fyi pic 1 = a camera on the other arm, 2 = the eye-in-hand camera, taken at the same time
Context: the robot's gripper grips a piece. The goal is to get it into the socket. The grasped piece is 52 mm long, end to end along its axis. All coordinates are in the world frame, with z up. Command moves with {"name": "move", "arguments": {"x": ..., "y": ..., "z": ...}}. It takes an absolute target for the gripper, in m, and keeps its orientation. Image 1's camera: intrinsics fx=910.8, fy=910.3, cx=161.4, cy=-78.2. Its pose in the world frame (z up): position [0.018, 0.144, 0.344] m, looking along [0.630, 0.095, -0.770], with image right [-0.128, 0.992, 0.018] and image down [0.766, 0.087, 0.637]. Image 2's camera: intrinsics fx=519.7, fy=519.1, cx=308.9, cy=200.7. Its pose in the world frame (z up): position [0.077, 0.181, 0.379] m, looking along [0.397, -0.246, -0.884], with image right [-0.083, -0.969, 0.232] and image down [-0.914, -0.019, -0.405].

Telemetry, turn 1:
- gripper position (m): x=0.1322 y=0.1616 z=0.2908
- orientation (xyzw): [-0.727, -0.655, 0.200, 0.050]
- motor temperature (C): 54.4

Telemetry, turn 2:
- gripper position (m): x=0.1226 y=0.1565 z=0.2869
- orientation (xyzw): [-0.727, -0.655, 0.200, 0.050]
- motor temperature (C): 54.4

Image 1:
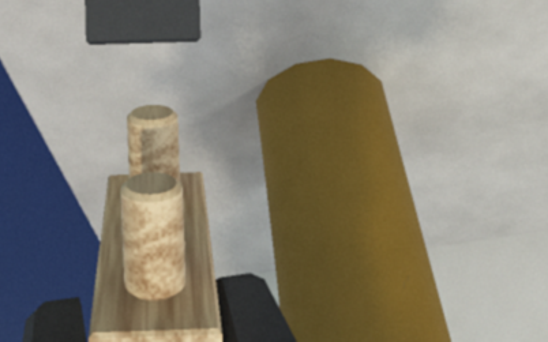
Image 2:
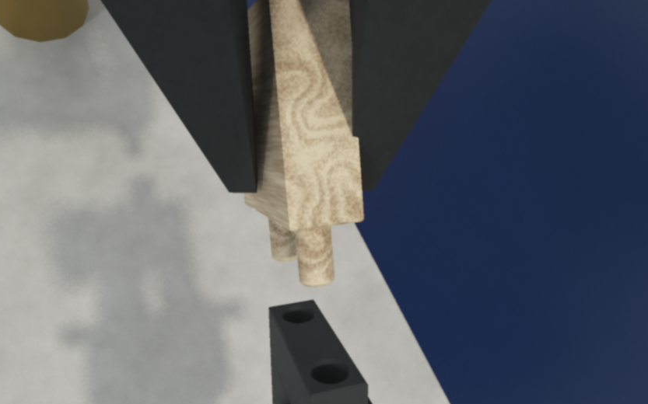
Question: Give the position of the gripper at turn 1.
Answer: x=0.1322 y=0.1616 z=0.2908
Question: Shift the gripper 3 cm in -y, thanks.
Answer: {"name": "move", "arguments": {"x": 0.1226, "y": 0.1265, "z": 0.2869}}
